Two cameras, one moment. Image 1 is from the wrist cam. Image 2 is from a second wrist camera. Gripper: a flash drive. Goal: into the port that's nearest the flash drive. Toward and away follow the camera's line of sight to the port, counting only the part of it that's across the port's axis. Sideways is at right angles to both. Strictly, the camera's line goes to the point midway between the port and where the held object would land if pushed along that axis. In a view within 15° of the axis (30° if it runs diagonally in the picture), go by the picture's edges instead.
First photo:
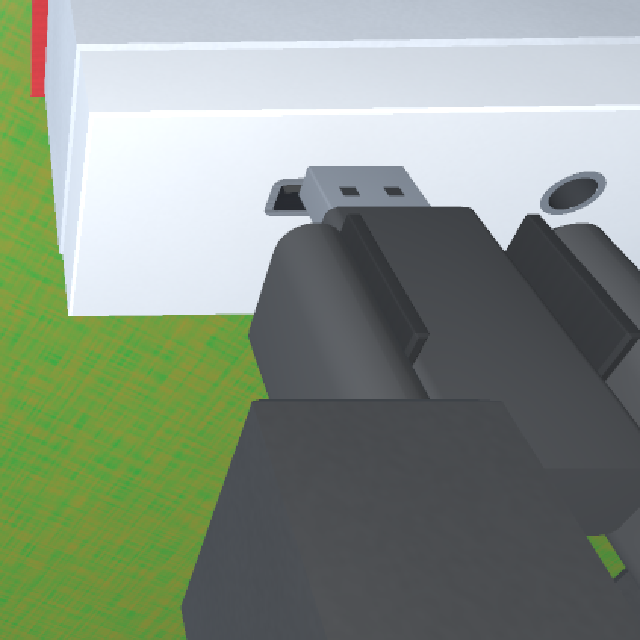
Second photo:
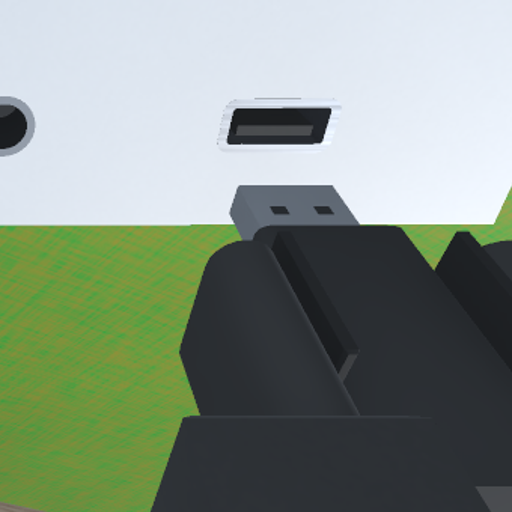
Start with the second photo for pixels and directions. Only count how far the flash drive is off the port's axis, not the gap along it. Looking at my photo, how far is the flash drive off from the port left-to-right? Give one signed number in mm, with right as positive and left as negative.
-5.4 mm
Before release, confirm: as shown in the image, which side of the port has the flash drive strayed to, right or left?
Left
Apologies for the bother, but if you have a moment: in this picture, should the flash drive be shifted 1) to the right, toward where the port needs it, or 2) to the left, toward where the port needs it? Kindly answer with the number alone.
1
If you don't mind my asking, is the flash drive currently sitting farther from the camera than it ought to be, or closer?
farther
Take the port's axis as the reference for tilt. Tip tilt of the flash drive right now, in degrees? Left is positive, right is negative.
-5°
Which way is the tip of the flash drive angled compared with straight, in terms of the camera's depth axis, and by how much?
Toward the camera, 6°
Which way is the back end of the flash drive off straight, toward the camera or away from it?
Away from the camera, by 6°.
